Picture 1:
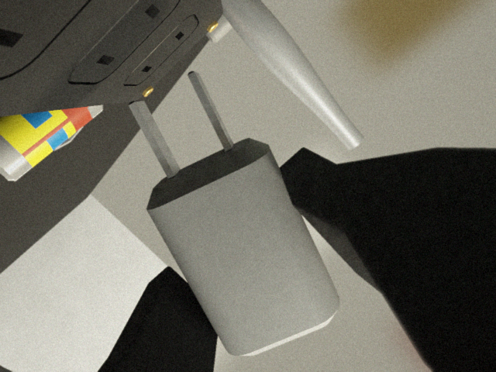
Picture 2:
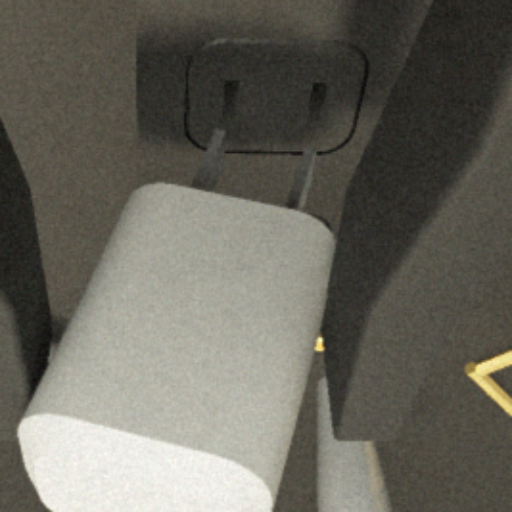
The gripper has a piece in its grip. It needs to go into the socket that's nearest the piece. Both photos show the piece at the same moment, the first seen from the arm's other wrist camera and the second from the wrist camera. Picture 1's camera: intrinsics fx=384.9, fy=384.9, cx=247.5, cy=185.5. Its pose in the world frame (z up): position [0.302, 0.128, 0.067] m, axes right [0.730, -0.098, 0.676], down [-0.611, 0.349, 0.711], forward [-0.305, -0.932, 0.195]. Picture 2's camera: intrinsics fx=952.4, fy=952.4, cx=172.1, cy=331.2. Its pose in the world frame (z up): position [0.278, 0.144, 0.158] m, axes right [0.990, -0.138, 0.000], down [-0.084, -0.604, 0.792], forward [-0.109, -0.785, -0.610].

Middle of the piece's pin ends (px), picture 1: (163, 86)
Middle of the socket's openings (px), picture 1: (129, 36)
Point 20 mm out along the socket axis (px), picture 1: (203, 115)
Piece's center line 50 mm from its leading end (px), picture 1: (270, 294)
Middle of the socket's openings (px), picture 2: (273, 100)
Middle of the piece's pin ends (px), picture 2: (264, 154)
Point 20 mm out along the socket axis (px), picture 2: (283, 196)
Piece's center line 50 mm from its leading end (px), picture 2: (156, 445)
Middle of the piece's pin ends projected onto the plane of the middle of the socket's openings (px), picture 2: (260, 104)
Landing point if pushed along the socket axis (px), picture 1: (123, 44)
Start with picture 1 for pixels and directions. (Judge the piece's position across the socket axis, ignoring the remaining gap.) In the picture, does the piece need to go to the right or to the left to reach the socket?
It needs to go to the right.
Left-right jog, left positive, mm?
-1.8 mm
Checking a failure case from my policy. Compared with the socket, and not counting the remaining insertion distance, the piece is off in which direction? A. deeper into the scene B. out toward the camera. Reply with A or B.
A
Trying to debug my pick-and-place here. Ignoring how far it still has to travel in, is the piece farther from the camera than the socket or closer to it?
Farther
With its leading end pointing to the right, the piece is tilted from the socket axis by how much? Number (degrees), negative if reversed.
+17
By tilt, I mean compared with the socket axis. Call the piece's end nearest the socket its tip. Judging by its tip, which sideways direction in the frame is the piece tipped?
Right
